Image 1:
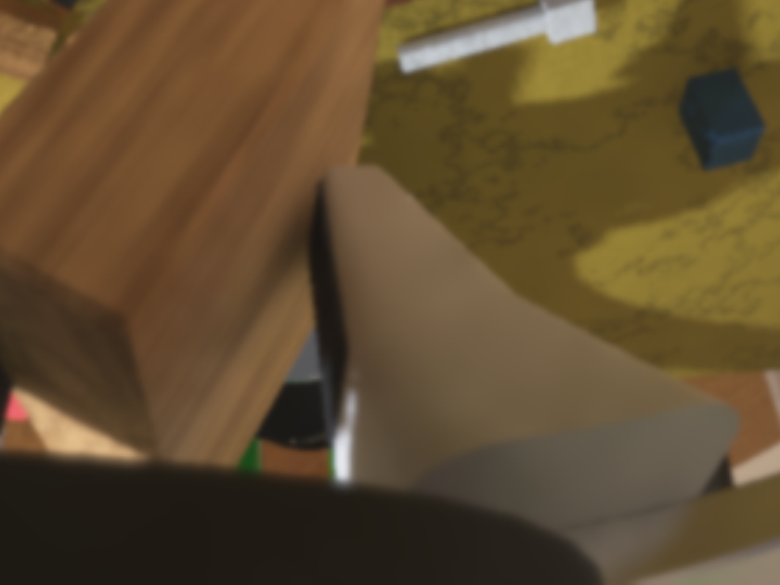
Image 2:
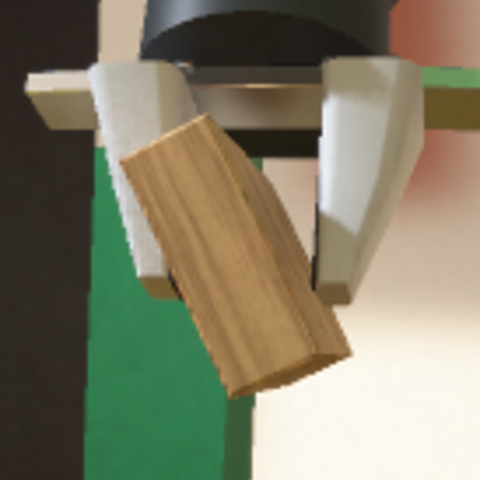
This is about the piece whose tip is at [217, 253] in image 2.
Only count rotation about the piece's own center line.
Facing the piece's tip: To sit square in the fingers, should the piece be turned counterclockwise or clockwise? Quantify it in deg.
clockwise, 27.9°
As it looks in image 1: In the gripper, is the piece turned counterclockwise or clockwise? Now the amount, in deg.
clockwise, 27.9°
